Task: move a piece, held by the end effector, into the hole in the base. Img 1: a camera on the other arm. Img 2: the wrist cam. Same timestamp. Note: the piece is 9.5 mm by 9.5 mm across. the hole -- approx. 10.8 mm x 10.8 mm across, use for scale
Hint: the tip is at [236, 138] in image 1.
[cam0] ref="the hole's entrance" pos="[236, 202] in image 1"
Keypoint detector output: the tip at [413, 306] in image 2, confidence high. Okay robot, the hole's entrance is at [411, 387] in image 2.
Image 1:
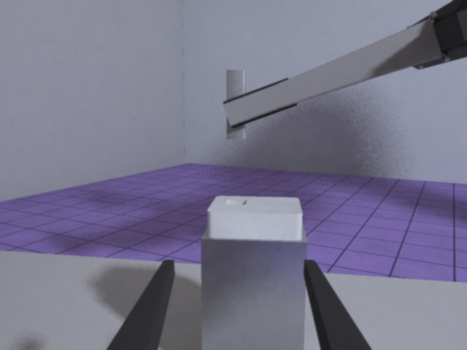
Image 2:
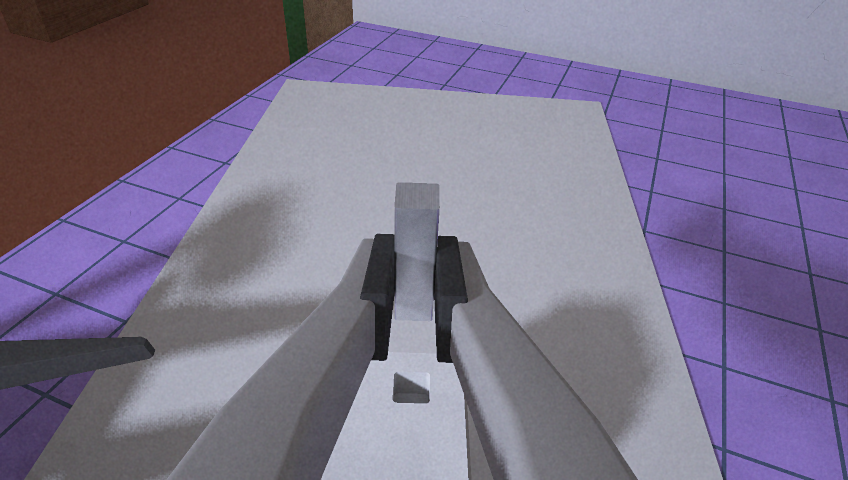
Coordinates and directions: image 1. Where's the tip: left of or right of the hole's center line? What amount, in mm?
left, 0.1 mm
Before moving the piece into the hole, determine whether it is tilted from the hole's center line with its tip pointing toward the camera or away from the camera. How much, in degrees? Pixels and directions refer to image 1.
0°
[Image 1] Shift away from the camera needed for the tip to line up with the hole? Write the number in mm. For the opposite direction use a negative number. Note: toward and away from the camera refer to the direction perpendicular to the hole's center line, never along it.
0.1
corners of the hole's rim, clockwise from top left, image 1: [227, 199], [247, 200], [245, 204], [225, 204]
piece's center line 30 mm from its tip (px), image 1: [236, 80]
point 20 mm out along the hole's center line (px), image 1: [236, 165]
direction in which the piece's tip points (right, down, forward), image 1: [0.00, 0.99, 0.15]
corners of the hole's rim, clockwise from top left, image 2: [394, 371], [430, 372], [430, 403], [392, 402]
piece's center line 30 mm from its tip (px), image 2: [416, 212]
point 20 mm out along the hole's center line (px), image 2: [413, 343]
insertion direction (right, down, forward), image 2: [-0.03, 0.76, 0.64]
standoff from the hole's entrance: 34.1 mm
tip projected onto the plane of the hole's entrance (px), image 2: [411, 386]
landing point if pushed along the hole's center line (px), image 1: [236, 202]
